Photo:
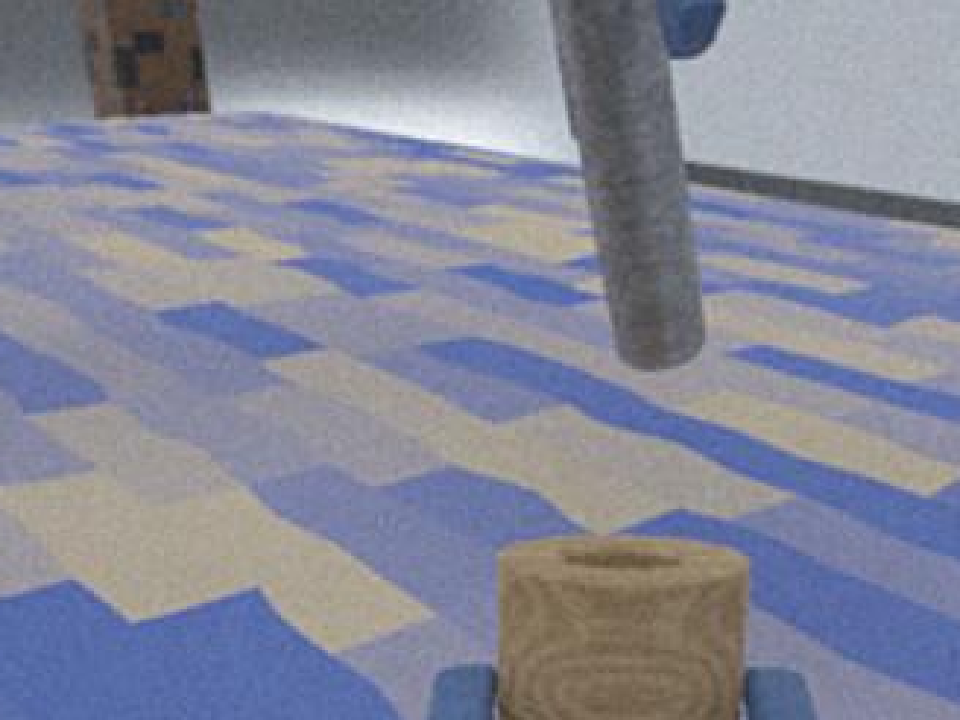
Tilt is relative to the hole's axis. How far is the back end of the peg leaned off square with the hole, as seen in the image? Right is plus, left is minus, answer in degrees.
-12°
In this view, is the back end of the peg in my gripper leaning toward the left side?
Yes
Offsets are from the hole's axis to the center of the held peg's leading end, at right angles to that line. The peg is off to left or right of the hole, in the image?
Right
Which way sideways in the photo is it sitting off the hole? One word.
right
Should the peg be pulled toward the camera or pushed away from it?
pulled
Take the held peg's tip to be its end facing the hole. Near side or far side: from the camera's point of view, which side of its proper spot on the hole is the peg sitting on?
Far side
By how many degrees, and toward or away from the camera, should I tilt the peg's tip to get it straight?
21 degrees, toward the camera.
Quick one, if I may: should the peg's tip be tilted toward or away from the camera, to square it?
Toward
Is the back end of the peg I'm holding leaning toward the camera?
Yes.
